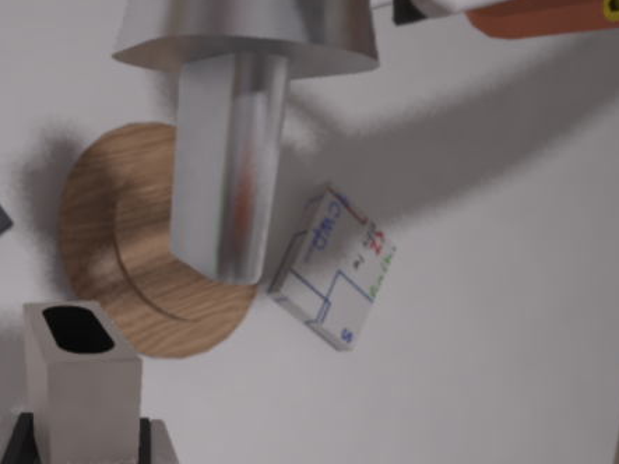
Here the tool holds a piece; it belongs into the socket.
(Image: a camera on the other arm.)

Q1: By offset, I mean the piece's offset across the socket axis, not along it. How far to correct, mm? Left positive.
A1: 16.7 mm

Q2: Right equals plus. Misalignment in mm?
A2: 16.7 mm

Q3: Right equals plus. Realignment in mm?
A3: -16.7 mm

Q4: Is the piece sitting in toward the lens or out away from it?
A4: in

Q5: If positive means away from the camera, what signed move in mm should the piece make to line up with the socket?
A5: +8.6 mm

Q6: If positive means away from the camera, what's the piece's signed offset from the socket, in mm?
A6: -8.6 mm
